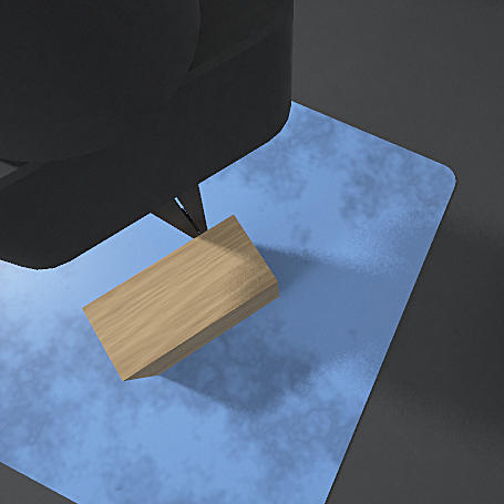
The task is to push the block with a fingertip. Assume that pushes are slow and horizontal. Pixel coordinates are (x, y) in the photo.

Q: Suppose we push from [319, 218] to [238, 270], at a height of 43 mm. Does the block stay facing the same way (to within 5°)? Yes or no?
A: Yes
